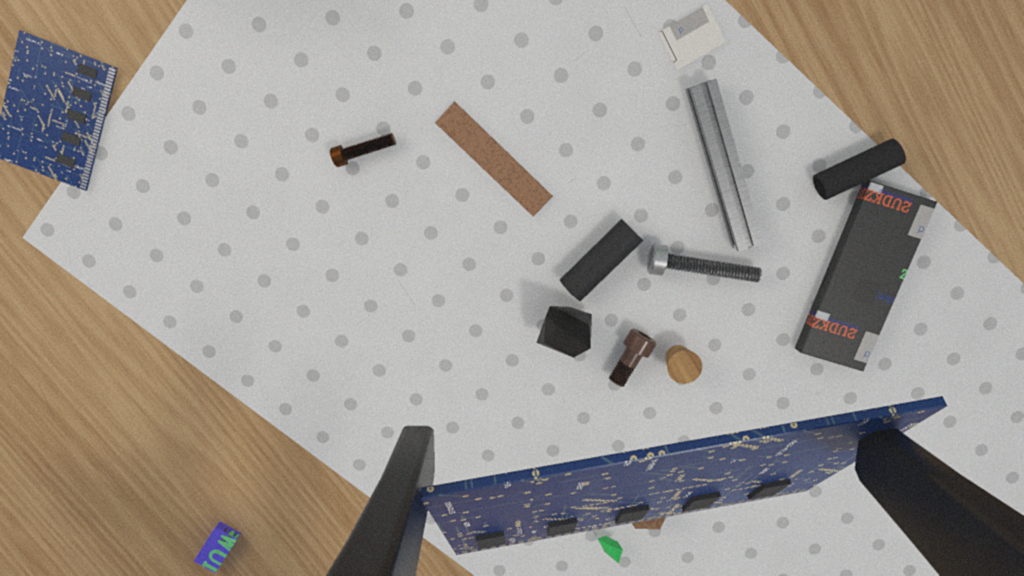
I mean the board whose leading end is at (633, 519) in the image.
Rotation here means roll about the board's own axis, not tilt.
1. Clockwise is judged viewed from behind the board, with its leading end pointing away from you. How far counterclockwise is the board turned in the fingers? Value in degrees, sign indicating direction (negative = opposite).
10
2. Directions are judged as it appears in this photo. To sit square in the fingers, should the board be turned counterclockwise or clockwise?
Clockwise
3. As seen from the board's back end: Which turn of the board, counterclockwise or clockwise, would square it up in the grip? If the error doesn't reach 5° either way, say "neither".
Clockwise
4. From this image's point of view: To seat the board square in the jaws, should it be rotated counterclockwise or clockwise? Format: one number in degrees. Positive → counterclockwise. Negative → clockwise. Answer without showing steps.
-10
